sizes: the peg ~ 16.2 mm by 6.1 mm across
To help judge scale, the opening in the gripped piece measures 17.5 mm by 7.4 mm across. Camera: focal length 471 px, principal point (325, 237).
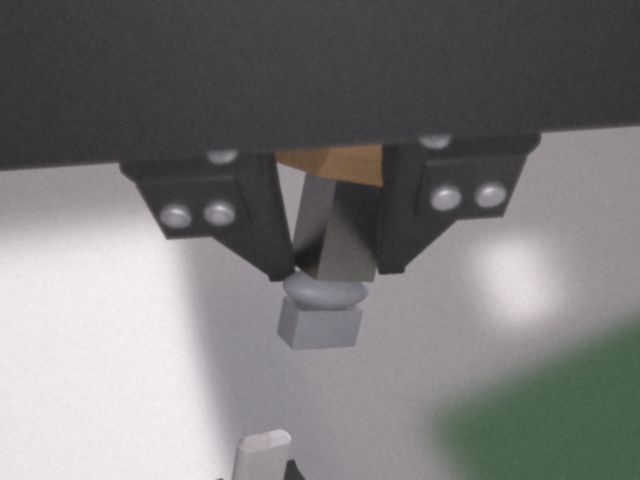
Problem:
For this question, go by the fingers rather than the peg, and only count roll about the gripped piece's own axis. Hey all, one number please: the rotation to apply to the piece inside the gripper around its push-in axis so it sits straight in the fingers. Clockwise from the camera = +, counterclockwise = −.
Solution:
30°
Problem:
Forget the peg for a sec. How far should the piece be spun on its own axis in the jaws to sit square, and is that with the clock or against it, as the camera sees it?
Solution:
30 degrees with the clock
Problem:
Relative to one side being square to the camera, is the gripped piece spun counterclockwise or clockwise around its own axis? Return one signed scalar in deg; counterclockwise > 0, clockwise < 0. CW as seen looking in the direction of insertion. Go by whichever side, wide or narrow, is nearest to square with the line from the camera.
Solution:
+34
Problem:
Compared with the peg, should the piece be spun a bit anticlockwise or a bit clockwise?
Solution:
anticlockwise
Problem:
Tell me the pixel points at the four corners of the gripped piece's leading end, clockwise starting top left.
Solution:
(275, 333), (336, 330), (356, 346), (292, 350)
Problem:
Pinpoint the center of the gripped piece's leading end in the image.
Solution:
(316, 340)
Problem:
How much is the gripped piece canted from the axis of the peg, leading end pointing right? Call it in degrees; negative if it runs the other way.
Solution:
-1
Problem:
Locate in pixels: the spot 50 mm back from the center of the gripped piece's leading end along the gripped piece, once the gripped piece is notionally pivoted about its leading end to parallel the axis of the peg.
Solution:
(349, 168)
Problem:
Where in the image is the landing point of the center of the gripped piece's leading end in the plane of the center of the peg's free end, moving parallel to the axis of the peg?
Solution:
(300, 422)
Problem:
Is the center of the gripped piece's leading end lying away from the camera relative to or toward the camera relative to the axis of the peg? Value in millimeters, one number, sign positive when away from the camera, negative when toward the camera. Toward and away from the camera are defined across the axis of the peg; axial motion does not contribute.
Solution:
+9.3
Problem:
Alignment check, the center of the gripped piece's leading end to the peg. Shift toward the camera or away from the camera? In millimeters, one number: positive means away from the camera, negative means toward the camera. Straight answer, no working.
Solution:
-9.3
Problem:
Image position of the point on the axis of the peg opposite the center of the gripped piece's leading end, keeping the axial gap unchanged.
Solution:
(281, 348)
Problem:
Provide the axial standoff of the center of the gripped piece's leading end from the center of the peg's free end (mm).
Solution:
27.1 mm
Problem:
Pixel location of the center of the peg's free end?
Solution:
(265, 436)
